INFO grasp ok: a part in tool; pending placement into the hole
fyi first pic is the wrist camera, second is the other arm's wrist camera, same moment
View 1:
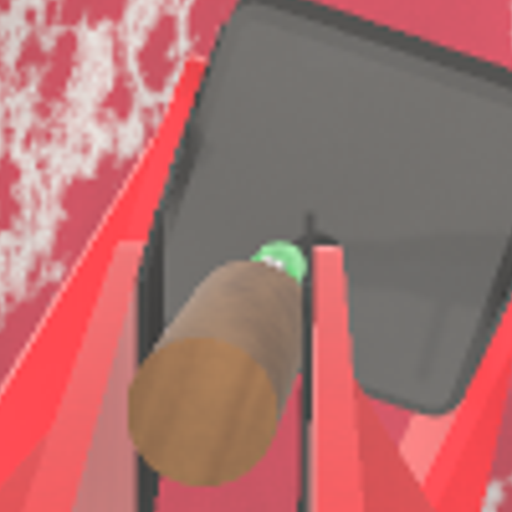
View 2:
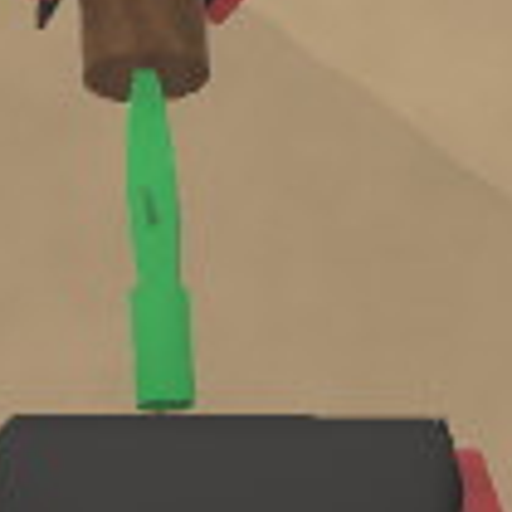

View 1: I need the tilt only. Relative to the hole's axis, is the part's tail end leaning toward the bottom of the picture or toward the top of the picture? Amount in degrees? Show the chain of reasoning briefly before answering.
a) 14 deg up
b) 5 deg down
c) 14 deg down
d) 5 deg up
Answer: Leading end at (280, 265)
50 mm back along its center line: (220, 376)
If it were straight, that would be at (253, 435)
The difference has a component of 57.2 px toward the top of the picture
At about 12.52 px/mm, that's 57.2 / 12.52 = 4.6 mm
Its tail end leans asin(4.6 / 50) = 5° that way, so its leading end points toward the bottom of the picture
=> d
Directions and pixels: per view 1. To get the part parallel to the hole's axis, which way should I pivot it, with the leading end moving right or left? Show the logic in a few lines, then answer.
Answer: Leading end at (280, 265)
50 mm back along its center line: (220, 376)
If it were straight, that would be at (253, 435)
The difference has a component of 31.8 px left
At about 13.17 px/mm, that's 31.8 / 13.17 = 2.4 mm
Its tail end leans asin(2.4 / 50) = 3° that way, so its leading end points right
=> left
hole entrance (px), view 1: (316, 259)
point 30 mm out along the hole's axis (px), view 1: (307, 347)
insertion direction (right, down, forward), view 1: [0.00, -0.23, 0.97]
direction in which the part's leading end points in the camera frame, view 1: [0.05, -0.14, 0.99]
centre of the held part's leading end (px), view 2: (165, 406)
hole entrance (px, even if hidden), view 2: (207, 438)
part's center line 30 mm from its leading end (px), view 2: (145, 64)
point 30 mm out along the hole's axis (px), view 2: (210, 86)
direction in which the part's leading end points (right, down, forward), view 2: [0.07, 0.97, -0.24]
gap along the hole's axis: 2.5 mm
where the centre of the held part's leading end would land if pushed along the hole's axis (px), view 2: (165, 436)
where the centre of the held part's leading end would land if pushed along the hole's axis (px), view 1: (281, 258)
